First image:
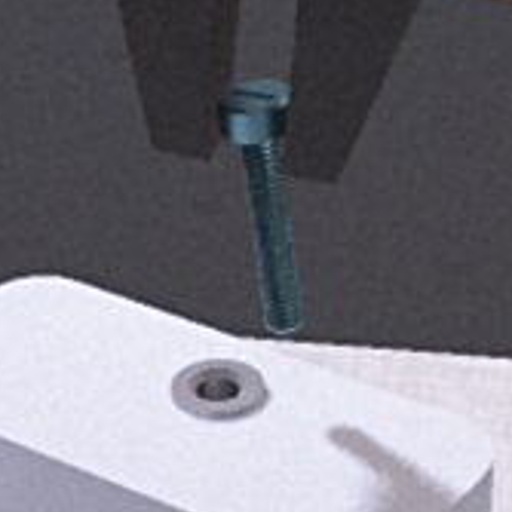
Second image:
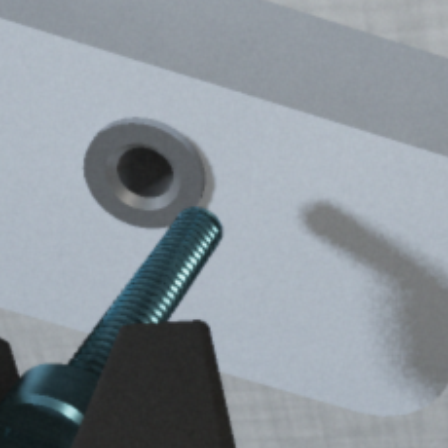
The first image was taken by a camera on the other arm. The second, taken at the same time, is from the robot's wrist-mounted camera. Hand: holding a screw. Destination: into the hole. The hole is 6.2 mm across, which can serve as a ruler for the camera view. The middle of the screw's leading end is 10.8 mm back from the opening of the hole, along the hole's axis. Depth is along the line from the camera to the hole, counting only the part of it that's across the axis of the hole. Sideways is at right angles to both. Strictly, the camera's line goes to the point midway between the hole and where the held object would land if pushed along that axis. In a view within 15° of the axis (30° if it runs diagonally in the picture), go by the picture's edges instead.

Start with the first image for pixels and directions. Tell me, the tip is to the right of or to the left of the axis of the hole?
Right
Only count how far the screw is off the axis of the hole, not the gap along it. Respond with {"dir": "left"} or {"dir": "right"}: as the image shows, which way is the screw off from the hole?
{"dir": "right"}
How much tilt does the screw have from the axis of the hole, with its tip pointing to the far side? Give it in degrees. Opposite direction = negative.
-1.6
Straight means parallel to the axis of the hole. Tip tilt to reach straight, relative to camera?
1.6° away from the camera.
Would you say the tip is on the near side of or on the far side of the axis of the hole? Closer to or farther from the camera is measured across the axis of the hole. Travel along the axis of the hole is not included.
Near side
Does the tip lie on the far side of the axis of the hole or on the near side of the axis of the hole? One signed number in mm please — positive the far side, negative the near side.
-2.1
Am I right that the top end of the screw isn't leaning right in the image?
Yes
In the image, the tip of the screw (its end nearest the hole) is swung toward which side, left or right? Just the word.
right
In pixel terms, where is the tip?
(284, 323)
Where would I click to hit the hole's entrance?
(218, 384)
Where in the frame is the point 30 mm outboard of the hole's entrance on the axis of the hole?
(212, 188)
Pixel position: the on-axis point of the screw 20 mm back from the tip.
(266, 188)
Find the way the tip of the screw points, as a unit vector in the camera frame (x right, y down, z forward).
[0.12, 0.84, 0.53]
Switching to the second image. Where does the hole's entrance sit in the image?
(142, 177)
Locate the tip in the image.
(200, 226)
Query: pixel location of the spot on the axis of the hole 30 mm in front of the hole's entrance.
(39, 343)
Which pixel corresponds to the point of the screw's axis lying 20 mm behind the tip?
(115, 347)
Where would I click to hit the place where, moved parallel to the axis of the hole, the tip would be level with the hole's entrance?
(226, 174)
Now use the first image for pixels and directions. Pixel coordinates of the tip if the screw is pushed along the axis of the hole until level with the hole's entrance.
(285, 391)
